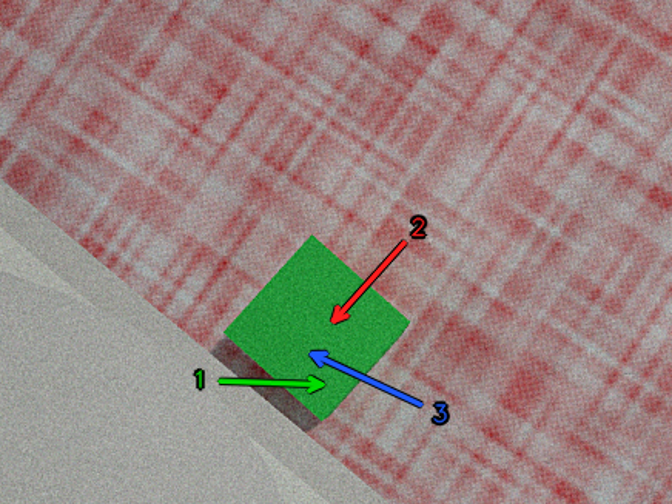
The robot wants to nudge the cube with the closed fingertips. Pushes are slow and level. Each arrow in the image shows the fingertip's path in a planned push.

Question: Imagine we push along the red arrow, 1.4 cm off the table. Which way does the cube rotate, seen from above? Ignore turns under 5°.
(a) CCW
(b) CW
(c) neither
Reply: c
